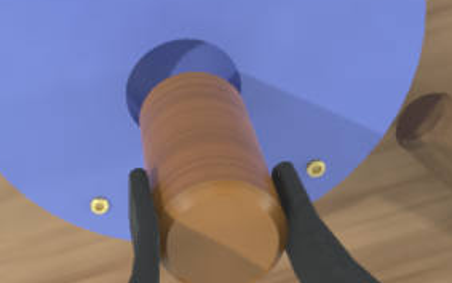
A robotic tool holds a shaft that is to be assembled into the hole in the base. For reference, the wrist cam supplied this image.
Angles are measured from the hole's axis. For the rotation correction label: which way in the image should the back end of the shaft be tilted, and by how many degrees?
Right, 2°
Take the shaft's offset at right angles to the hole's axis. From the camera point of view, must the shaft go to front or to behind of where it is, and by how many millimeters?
To front, 2.7 mm
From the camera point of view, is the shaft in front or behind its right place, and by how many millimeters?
Behind, 2.7 mm
